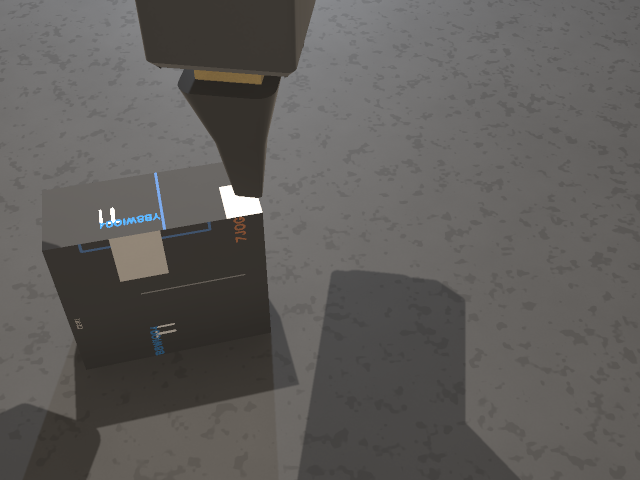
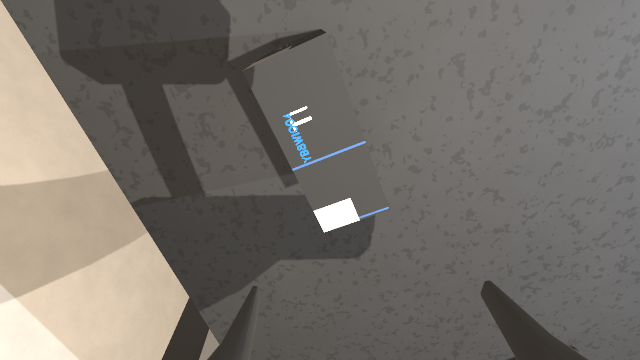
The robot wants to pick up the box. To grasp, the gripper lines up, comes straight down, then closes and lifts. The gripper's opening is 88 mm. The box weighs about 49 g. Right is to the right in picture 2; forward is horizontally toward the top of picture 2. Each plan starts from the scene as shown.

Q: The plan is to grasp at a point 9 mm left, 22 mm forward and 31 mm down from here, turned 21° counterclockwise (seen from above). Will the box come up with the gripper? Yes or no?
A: No

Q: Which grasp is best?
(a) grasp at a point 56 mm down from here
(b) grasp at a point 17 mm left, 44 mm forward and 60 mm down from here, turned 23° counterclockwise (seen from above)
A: (b)

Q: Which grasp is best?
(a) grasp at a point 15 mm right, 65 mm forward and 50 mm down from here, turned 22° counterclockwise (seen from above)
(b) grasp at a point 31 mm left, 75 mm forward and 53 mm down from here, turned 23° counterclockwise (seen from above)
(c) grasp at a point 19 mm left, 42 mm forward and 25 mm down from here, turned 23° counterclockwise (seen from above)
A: (b)

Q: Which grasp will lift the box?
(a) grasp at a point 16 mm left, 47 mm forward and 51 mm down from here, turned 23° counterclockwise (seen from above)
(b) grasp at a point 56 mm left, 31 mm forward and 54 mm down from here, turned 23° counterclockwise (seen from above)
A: (a)

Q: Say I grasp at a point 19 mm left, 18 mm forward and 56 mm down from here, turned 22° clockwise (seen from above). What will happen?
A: It slips out as the fingers close.
